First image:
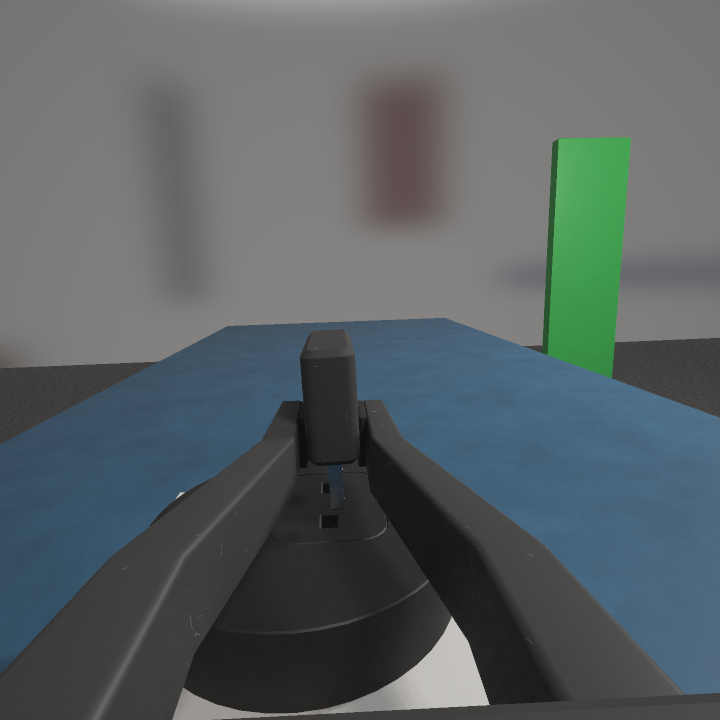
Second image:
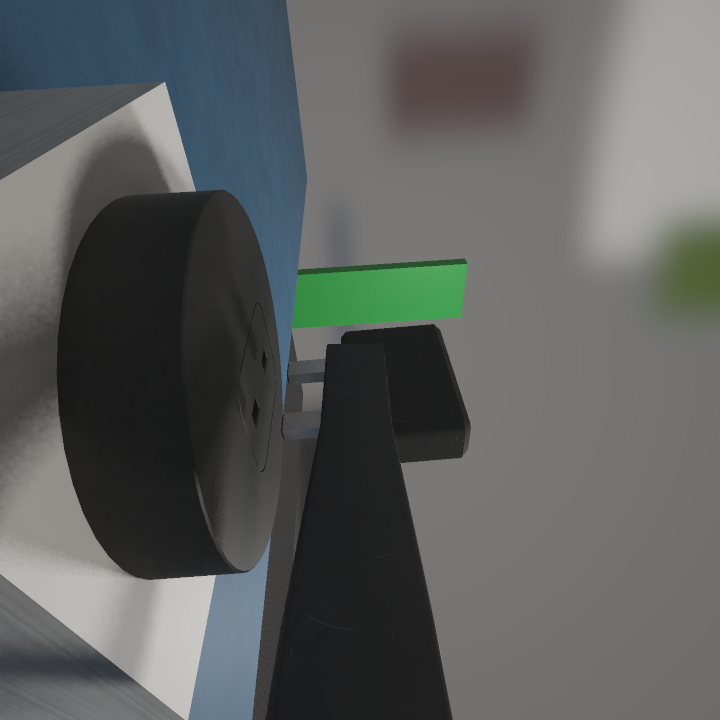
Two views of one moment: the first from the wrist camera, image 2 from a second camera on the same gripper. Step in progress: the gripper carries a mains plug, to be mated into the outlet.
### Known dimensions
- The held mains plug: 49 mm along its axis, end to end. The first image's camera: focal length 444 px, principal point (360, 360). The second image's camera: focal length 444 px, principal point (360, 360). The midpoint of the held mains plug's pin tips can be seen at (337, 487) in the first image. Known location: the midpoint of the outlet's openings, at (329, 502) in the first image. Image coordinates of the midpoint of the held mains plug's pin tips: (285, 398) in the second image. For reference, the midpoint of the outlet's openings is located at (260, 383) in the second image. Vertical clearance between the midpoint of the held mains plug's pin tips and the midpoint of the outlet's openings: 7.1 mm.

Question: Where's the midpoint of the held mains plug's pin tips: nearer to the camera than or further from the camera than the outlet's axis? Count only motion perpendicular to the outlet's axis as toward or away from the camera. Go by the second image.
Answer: Nearer
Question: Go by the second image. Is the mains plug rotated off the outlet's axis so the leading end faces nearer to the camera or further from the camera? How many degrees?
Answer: Further, 1°
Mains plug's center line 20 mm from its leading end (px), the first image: (333, 428)
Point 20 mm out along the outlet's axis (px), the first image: (326, 446)
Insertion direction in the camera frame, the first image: [0.03, 0.98, 0.19]
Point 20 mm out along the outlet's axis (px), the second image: (328, 379)
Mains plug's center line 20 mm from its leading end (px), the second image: (353, 392)
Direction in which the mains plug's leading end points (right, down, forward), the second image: [-1.00, 0.09, 0.00]
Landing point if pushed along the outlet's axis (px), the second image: (261, 400)
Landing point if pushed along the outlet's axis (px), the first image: (338, 507)
